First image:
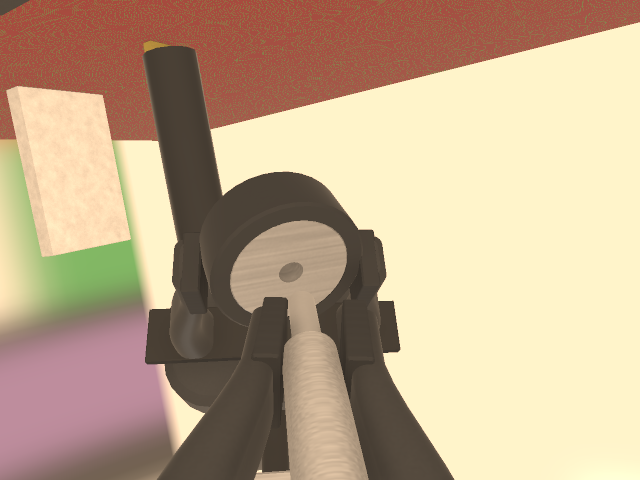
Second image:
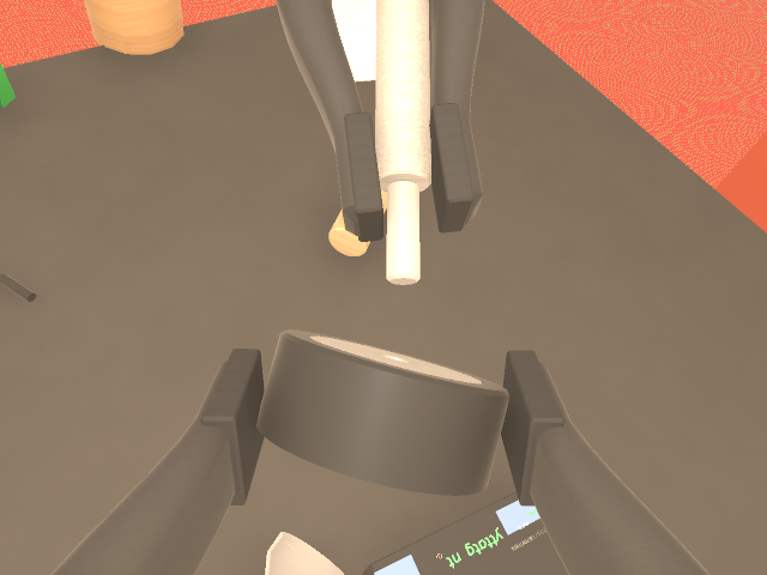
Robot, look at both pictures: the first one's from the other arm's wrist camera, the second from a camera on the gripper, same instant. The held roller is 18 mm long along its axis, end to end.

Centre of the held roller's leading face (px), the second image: (395, 358)
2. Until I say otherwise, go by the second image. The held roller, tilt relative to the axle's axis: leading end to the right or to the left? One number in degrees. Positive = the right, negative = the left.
15
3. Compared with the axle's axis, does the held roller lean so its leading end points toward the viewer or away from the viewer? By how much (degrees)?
Toward, 11°
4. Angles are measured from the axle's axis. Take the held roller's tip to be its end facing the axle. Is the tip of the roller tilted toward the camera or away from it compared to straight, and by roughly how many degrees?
Toward the camera, 11°
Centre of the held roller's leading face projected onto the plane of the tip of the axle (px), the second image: (395, 281)
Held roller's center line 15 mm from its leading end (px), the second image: (375, 435)
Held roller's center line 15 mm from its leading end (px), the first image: (275, 241)
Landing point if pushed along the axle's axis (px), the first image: (295, 301)
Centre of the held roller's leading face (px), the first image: (291, 272)
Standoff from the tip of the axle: 15.3 mm
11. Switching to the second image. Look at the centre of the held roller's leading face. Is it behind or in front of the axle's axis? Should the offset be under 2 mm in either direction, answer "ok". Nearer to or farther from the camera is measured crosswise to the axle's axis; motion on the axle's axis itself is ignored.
ok
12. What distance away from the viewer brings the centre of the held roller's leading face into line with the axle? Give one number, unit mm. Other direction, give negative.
0.1
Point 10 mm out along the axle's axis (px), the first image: (297, 281)
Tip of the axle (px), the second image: (403, 281)
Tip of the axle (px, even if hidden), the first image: (301, 300)
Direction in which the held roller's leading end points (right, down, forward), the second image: [0.26, -0.97, 0.06]
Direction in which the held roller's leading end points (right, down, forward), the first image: [0.36, 0.56, -0.75]
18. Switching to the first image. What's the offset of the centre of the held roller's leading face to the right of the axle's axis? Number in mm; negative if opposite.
-1.5
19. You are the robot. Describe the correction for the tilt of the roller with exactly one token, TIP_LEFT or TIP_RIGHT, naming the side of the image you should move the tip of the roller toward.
TIP_LEFT
